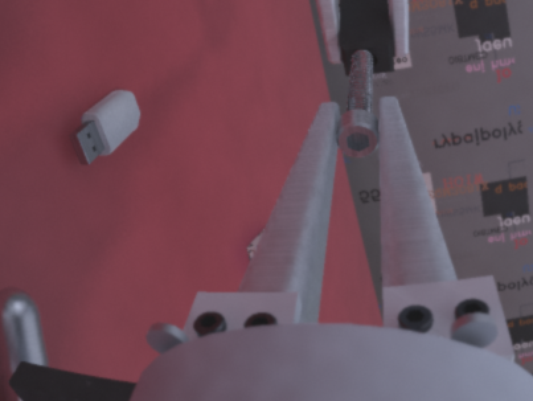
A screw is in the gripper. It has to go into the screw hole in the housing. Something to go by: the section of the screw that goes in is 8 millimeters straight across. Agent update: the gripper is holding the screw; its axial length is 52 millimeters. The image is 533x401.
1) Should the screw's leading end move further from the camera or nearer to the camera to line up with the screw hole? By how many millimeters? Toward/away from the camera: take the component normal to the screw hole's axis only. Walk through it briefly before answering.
Tip at x=362, y=58, screw hole at x=365, y=61
Gap along the axis ≈ 2.6 mm
Pushed straight in, it lands at x=361, y=53
Its miss has a component of 7.3 px nearer to the camera
Scale that way ≈ 1.9 px/mm
Offset = 7.3 / 1.9 = 3.8 mm
Answer: Further, 3.8 mm

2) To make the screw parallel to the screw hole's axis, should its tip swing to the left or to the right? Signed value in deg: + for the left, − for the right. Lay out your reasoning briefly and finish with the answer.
Tip at x=362, y=58
50 mm back along its center line: x=358, y=138
If it were straight, that would be at x=367, y=174
The difference has a component of 7.2 px to the left
At about 3.41 px/mm, that's 7.2 / 3.41 = 2.1 mm
Its back end leans asin(2.1 / 50) = 2° that way, so its tip points to the right
Answer: 2

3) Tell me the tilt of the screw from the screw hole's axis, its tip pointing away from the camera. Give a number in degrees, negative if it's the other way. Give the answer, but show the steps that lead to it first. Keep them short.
Tip at x=362, y=58
50 mm back along its center line: x=358, y=138
If it were straight, that would be at x=367, y=174
The difference has a component of 29.5 px nearer to the camera
At about 1.9 px/mm, that's 29.5 / 1.9 = 15.5 mm
Its back end leans asin(15.5 / 50) = 18° that way, so its tip points further from the camera
Answer: 18
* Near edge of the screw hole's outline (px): x=365, y=52
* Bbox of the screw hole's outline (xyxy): [354, 52, 377, 69]
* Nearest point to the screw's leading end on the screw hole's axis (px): x=366, y=65
